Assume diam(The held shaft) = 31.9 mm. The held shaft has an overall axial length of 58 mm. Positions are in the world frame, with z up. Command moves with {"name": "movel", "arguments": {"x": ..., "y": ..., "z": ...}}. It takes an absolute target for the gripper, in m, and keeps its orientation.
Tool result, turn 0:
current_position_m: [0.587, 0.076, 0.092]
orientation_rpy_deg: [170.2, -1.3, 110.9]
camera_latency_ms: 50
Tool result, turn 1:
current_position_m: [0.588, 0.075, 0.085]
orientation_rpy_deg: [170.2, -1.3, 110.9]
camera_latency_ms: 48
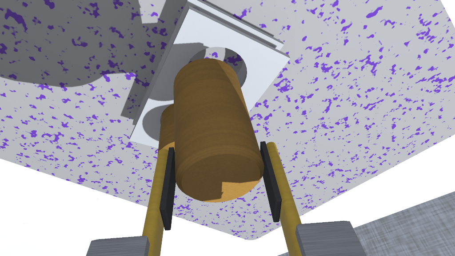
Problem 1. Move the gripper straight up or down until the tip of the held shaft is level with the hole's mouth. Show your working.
Now at [0.588, 0.075, 0.085]
Move by [0.000, 0.000, -0.013]
x: 0.588 + 0.000 = 0.588
y: 0.075 + 0.000 = 0.075
z: 0.085 - 0.013 = 0.072
Answer: {"name": "movel", "arguments": {"x": 0.588, "y": 0.075, "z": 0.072}}

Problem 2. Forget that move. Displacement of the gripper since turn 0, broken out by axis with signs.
[0.001, -0.001, -0.007]

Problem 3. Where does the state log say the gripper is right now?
[0.588, 0.075, 0.085]

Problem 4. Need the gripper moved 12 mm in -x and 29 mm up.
{"name": "movel", "arguments": {"x": 0.576, "y": 0.075, "z": 0.114}}
